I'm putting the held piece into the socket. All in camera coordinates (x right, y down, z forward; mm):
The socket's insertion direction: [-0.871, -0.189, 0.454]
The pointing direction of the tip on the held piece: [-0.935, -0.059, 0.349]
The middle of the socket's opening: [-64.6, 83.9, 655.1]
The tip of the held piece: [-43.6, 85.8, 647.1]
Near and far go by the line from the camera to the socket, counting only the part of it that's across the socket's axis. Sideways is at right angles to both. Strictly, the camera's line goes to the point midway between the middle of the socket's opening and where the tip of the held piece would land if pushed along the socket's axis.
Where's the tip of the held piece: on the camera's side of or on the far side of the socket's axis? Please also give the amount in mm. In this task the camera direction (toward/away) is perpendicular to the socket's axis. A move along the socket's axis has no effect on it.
far side, 2 mm
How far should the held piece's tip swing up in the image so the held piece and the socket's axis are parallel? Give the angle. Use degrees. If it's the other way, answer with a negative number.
9
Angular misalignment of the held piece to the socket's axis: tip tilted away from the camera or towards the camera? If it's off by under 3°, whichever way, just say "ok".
towards
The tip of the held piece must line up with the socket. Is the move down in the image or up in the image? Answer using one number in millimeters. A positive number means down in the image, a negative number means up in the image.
3
